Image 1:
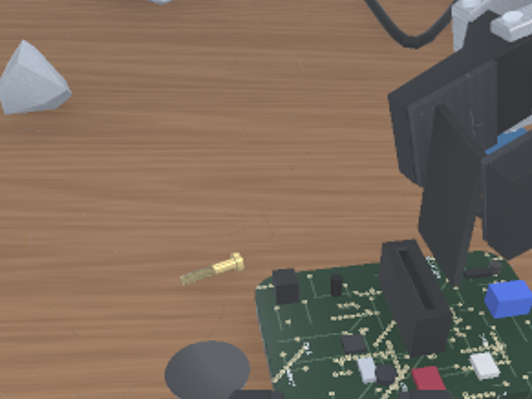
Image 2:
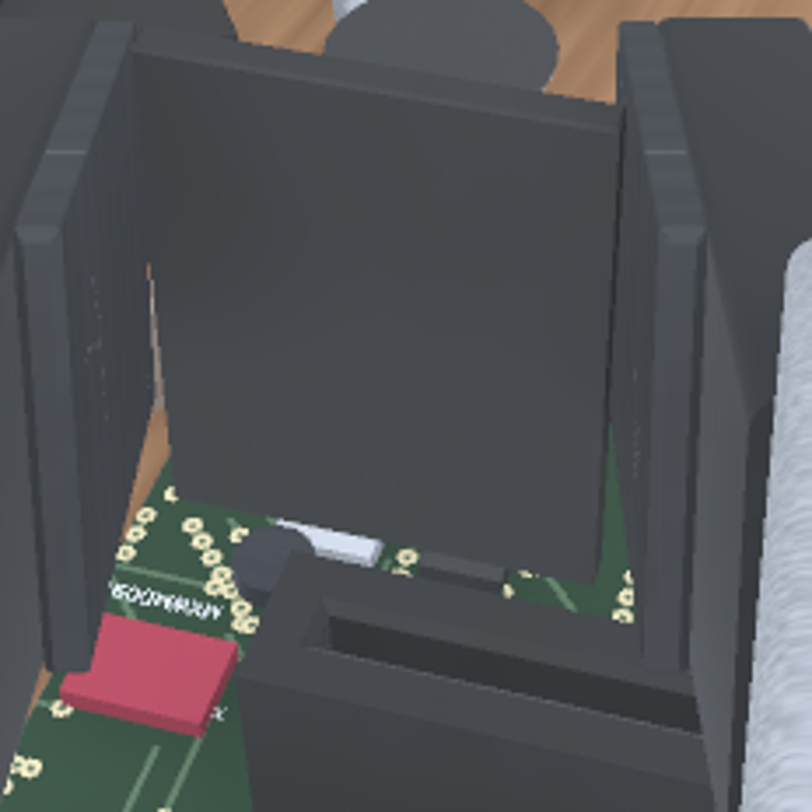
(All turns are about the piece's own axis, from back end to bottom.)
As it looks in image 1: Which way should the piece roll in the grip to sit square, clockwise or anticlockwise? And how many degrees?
anticlockwise, 15°

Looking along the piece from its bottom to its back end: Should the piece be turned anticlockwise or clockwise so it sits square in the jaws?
clockwise

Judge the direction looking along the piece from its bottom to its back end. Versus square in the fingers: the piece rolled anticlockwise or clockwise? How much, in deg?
anticlockwise, 15°

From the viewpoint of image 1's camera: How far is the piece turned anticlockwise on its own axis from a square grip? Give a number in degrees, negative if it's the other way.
-15
